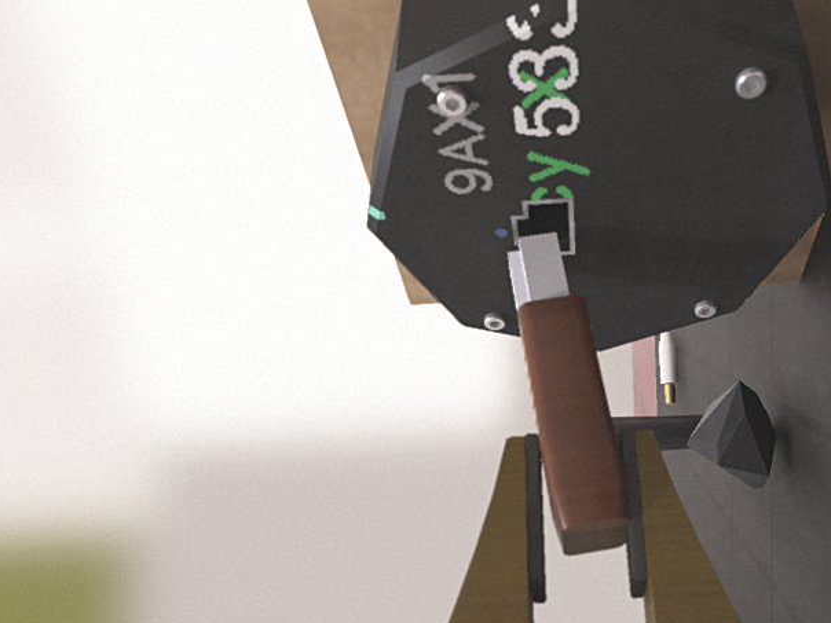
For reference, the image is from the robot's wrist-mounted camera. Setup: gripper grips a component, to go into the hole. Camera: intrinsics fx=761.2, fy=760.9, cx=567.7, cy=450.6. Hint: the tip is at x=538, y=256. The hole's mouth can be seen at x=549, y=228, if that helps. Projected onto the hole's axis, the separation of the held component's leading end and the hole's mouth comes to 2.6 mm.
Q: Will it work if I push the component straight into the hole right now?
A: Not yet. Tilt the component's rear end 7° left and 2° closer to the camera, pivoting on its tip. Move the component 2 mm right and 4 mm closer to the camera. Then push it straight in.
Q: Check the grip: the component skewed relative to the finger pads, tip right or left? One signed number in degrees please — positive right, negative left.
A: -7
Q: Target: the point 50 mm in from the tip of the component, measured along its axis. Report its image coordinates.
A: x=589, y=510
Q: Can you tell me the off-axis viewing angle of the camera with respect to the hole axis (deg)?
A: 46°
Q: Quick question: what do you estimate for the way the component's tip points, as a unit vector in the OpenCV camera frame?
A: [-0.17, -0.89, 0.43]
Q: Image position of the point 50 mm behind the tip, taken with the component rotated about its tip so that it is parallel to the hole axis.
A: x=548, y=510
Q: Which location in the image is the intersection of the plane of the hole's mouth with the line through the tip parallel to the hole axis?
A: x=538, y=245
